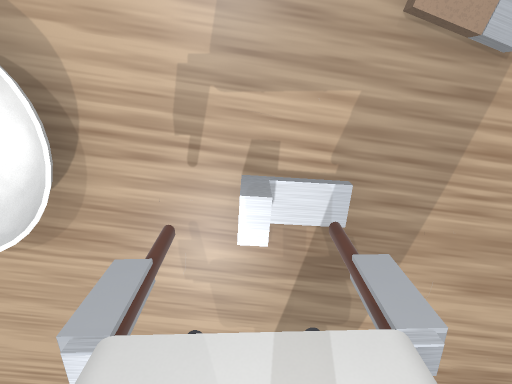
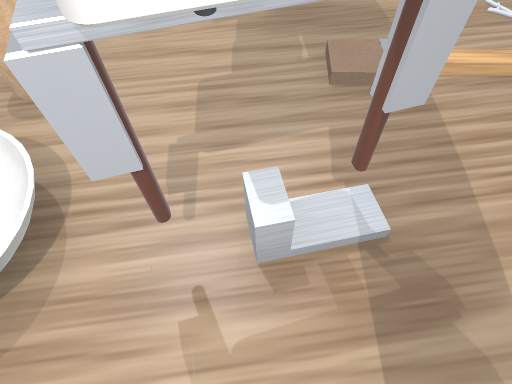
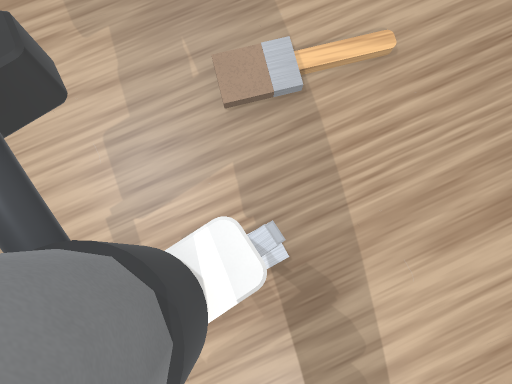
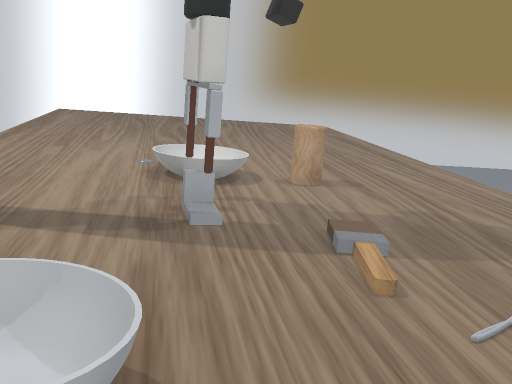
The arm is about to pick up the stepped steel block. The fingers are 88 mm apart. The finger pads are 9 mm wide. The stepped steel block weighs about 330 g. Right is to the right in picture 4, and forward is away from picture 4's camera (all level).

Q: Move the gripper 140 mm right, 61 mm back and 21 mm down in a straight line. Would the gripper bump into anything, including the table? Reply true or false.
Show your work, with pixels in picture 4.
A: Path of the gripper's tip: [198, 164] to [329, 206]
Height above the table: 49 mm to 28 mm
Nothing is in the way.
Answer: false
